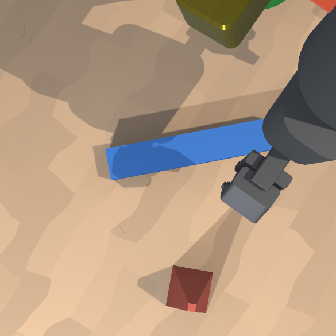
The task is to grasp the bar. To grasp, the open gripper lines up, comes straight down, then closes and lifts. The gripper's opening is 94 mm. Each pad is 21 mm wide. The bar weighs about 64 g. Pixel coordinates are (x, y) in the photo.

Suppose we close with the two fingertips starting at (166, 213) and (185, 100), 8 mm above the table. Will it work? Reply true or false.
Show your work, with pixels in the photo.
Way in: clear.
The fingers overlap it by 13 mm from their tips.
Width at the pads: 34 mm
Once gripped, the pads press on it head-on.
Weight: about 64 g
Center of mass: (191, 149), 12 mm horizontally from the middle of where it's gripped
The pads can hold that.
Answer: true
